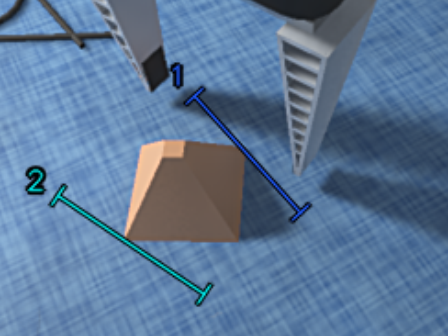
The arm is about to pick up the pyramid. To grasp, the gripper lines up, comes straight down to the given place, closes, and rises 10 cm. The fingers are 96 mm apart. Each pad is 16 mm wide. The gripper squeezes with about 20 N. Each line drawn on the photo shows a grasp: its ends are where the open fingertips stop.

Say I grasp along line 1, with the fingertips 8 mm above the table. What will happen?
It slips out of the fingers as they lift.
